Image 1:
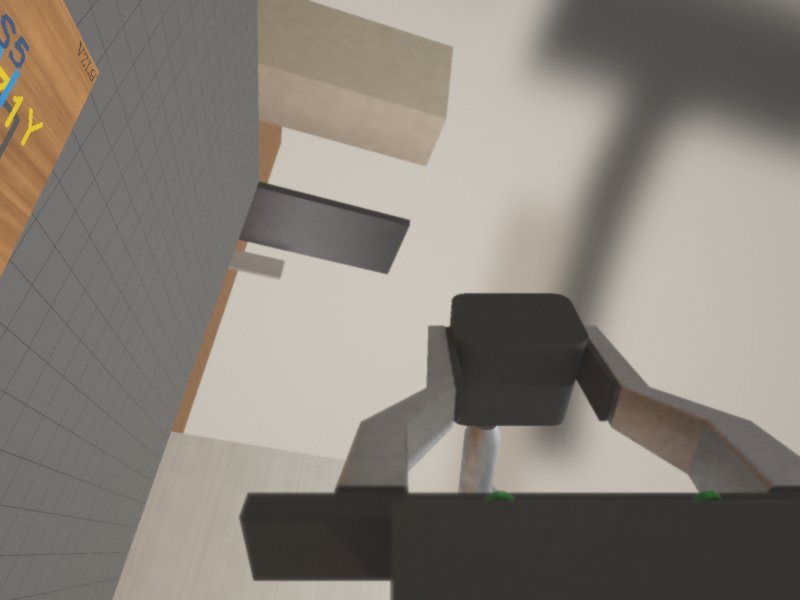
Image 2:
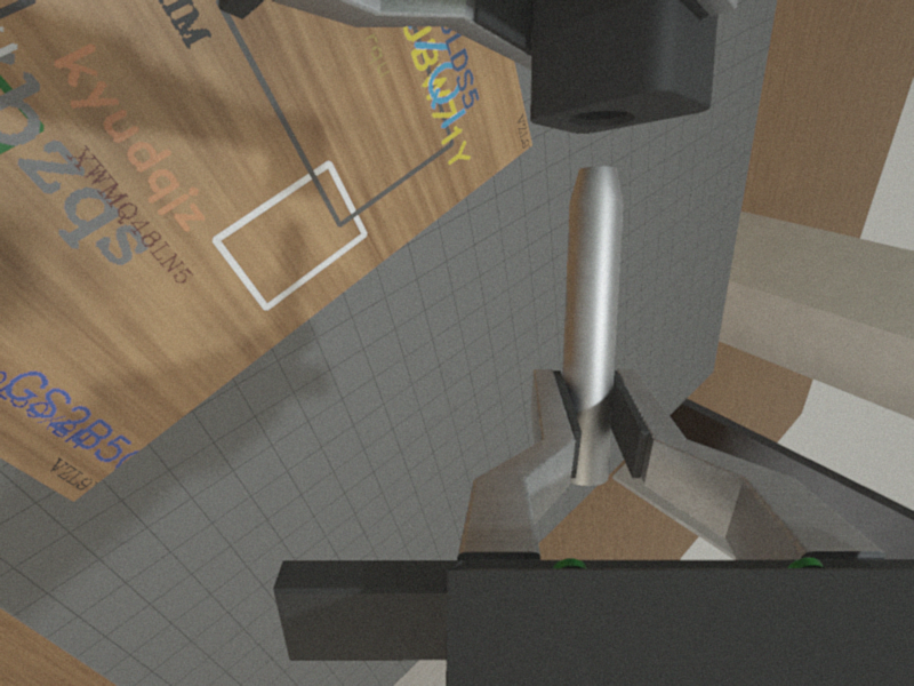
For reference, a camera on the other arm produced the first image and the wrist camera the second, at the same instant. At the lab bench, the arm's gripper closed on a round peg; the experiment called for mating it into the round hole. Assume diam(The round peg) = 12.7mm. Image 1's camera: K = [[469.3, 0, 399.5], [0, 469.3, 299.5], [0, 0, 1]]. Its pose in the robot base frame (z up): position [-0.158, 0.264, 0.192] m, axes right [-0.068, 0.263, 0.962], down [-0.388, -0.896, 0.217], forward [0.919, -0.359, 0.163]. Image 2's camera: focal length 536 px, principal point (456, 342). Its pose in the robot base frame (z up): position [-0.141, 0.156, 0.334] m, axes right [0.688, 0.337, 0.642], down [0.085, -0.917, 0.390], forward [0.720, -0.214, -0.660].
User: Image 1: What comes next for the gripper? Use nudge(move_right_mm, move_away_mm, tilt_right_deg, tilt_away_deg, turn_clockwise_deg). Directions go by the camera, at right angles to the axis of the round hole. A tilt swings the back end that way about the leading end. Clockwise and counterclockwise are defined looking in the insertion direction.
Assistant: nudge(0.0, 0.0, 0, 1, 0)
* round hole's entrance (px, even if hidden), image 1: (488, 396)
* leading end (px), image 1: (484, 420)
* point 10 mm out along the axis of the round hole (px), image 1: (485, 417)
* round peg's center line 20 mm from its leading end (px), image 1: (479, 457)
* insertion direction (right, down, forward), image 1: [0.00, -0.82, -0.57]
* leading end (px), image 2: (597, 169)
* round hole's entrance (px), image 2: (599, 119)
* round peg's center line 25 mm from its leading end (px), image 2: (592, 274)
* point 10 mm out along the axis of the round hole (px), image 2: (597, 163)
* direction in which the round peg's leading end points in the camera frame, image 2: [0.01, -0.99, -0.16]
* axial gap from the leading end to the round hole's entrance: 11.3 mm
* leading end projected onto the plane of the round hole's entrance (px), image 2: (599, 119)
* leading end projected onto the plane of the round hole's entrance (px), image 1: (488, 396)
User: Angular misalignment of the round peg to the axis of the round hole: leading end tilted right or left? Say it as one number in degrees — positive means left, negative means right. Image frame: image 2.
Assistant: 0
